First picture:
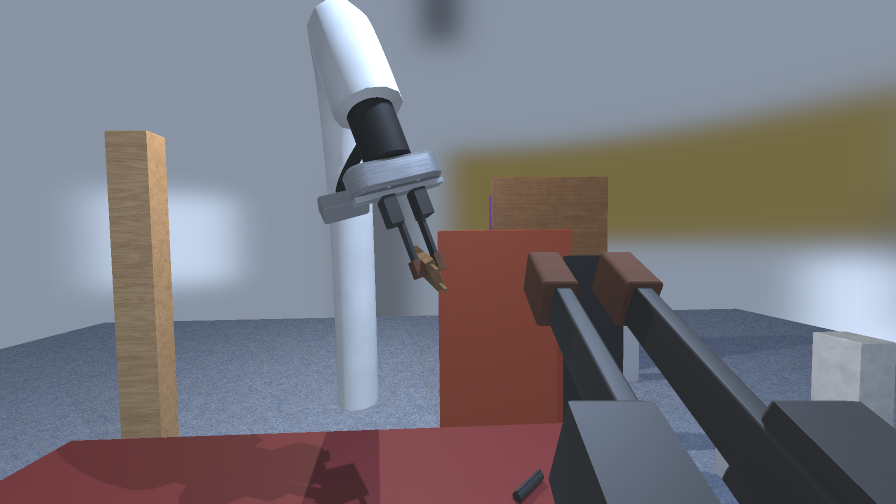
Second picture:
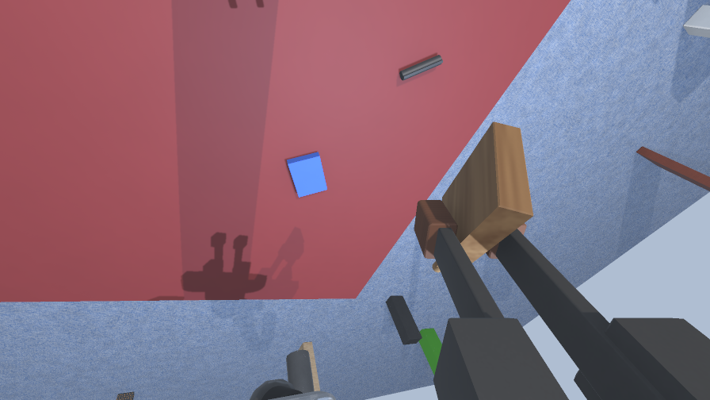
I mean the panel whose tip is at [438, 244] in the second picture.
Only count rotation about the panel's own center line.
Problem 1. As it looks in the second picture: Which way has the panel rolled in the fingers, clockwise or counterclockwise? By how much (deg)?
14.6° clockwise
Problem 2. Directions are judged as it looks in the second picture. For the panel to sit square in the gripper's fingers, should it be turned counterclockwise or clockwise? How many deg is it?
14.6° counterclockwise
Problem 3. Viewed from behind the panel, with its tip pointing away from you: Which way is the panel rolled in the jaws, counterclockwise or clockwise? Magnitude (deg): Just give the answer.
14.6° clockwise
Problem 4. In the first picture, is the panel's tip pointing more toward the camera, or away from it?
Toward
